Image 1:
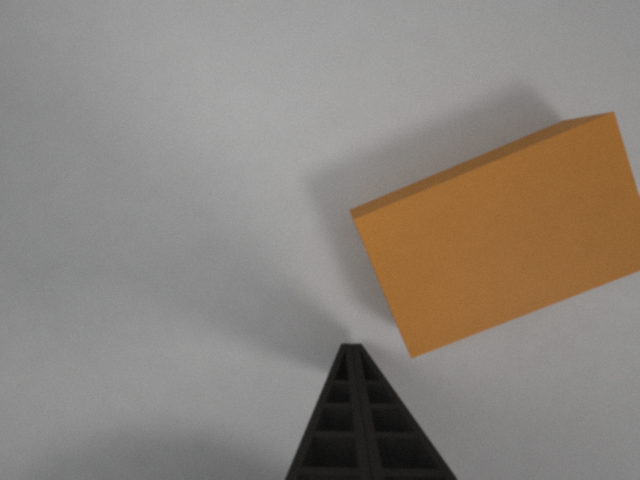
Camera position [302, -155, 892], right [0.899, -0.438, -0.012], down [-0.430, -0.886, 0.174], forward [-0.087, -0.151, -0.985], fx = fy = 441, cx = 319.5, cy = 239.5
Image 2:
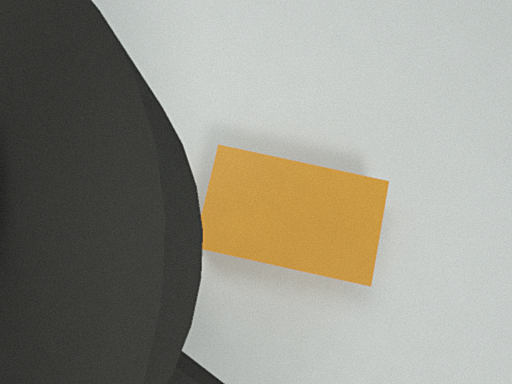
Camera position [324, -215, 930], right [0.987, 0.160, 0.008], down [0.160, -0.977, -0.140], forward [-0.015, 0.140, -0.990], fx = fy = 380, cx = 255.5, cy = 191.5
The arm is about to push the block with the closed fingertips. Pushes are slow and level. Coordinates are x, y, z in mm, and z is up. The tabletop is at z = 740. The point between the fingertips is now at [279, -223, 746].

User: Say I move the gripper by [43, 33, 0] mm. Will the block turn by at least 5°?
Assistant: Yes
